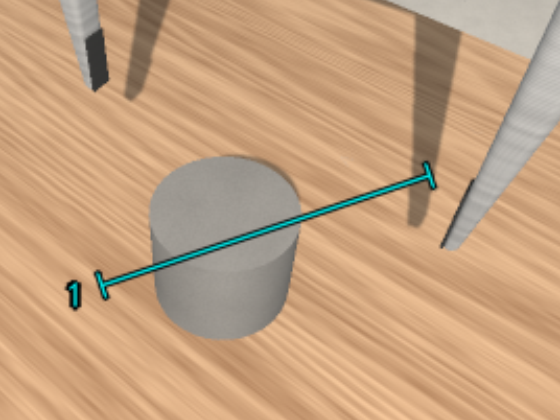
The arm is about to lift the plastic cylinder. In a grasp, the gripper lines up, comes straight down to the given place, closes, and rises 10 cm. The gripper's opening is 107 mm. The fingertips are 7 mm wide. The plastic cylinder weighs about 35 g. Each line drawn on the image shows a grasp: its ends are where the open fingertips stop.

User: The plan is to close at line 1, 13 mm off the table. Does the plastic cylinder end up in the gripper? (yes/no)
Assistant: yes
